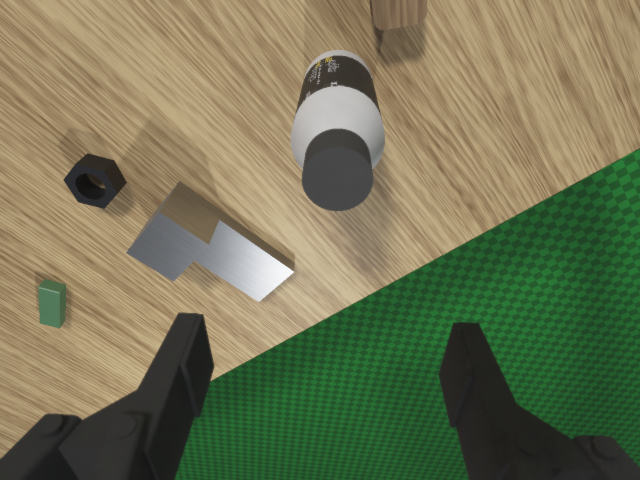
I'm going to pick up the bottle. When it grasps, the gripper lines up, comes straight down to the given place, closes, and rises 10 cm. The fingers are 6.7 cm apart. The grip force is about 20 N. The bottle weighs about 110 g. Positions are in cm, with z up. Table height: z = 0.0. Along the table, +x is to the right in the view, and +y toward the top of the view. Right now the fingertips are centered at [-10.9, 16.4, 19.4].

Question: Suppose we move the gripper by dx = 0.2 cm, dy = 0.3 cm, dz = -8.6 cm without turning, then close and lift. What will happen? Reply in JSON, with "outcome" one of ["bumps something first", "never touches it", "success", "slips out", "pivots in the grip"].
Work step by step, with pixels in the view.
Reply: Open fingertips: [261, 186] and [412, 190]
Their height above the table: 10.8 cm
Way in: clear.
The fingers overlap it by 1.8 cm from their tips.
Width at the pads: 2.7 cm
Once gripped, the pads press on it about 15° from head-on.
Weight: about 110 g
Center of mass: [337, 117], 0.9 cm horizontally from the middle of where it's gripped
The pads can hold that.
Answer: {"outcome": "success"}

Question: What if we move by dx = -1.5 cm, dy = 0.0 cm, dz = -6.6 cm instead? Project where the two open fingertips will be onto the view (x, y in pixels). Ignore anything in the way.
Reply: [213, 215] and [375, 220]

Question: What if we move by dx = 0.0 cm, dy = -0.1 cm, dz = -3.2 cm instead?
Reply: [232, 271] and [425, 277]

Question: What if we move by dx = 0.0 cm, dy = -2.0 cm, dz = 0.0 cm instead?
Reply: [219, 384] and [433, 392]

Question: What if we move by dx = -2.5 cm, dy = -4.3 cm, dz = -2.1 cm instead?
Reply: [175, 371] and [348, 377]
